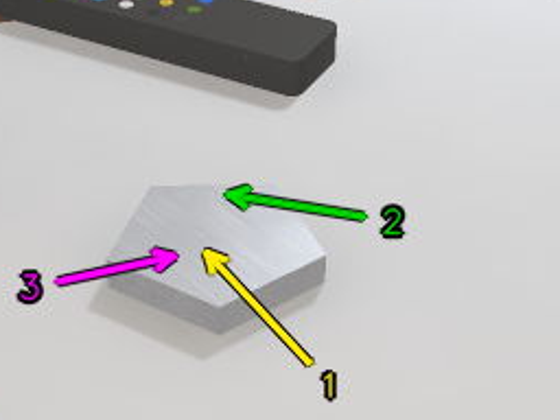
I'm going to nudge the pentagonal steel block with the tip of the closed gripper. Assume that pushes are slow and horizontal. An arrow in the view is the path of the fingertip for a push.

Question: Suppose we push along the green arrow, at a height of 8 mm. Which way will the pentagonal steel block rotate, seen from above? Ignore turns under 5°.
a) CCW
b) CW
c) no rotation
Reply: a
